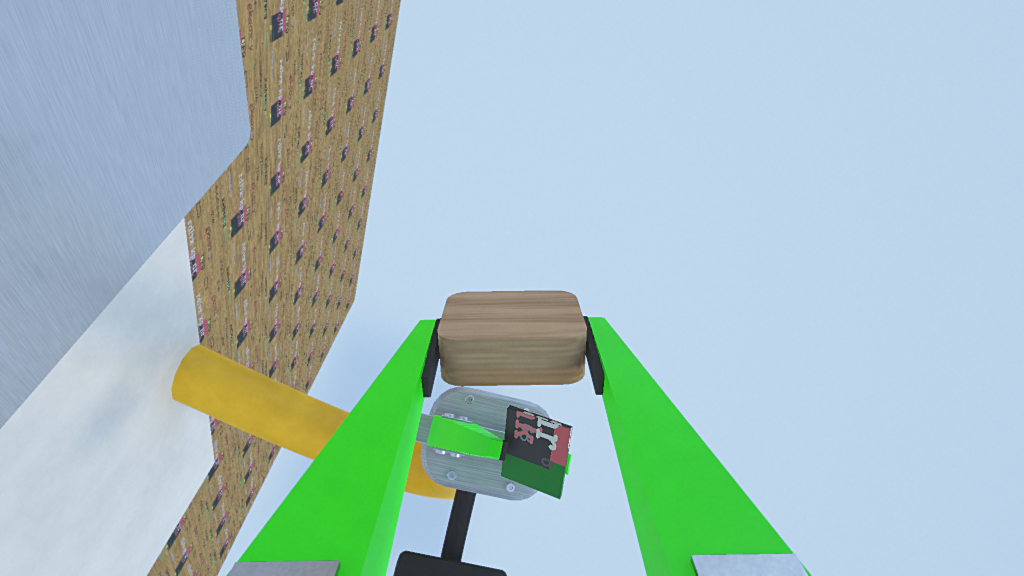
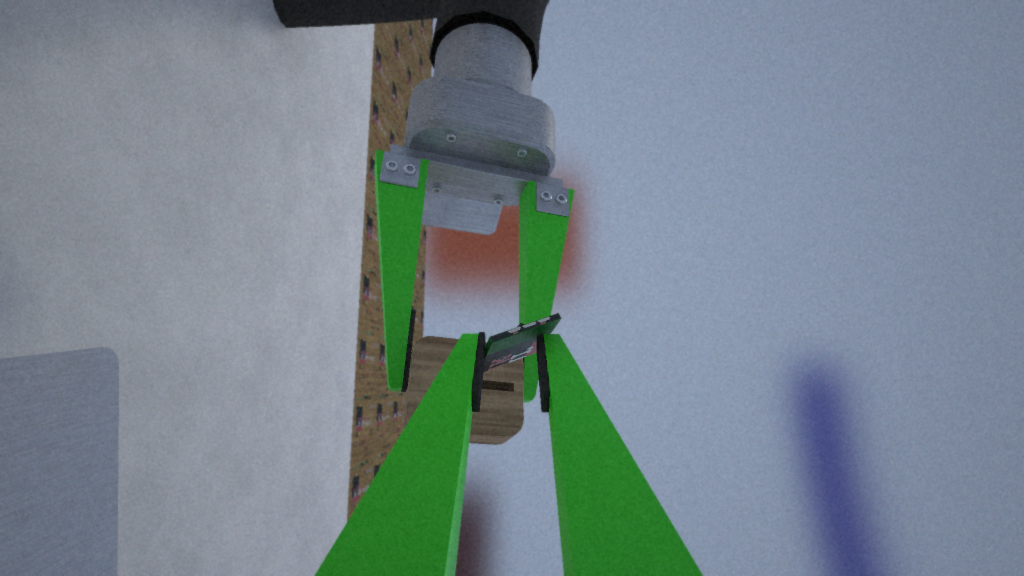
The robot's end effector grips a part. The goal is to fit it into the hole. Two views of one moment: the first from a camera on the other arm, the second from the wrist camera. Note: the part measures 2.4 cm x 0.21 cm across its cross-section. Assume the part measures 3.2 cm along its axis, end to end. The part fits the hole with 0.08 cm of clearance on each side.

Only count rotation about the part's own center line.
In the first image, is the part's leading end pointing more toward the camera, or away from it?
toward

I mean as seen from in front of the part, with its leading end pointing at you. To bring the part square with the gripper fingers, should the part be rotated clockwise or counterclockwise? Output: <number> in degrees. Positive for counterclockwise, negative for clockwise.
24

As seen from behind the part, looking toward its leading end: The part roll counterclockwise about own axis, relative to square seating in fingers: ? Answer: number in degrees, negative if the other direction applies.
24

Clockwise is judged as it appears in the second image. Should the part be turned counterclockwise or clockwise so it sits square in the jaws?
clockwise
